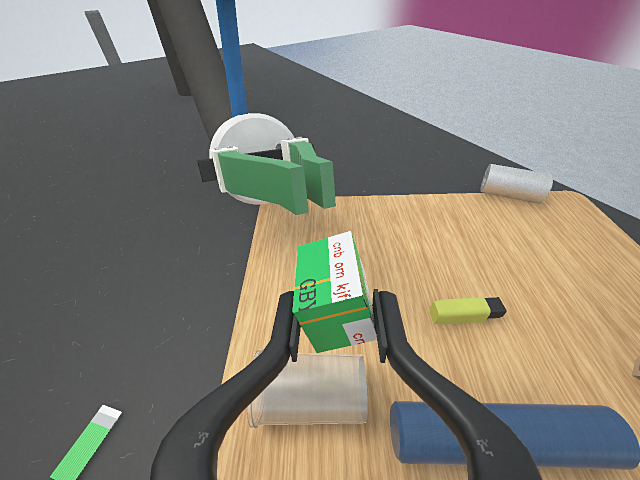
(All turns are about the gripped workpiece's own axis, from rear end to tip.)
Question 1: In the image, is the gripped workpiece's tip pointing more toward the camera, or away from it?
away
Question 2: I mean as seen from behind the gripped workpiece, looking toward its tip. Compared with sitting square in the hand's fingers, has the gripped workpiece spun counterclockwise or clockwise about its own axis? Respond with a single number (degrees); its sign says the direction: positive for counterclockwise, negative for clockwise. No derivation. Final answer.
17
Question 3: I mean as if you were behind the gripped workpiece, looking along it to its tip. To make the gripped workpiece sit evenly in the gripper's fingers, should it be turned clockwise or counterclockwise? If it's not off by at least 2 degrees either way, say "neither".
clockwise
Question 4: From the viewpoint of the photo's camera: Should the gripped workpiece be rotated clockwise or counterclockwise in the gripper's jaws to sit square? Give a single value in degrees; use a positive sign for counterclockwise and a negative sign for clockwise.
-17
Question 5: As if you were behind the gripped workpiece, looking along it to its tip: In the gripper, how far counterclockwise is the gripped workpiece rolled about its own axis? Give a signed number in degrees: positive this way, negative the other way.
17
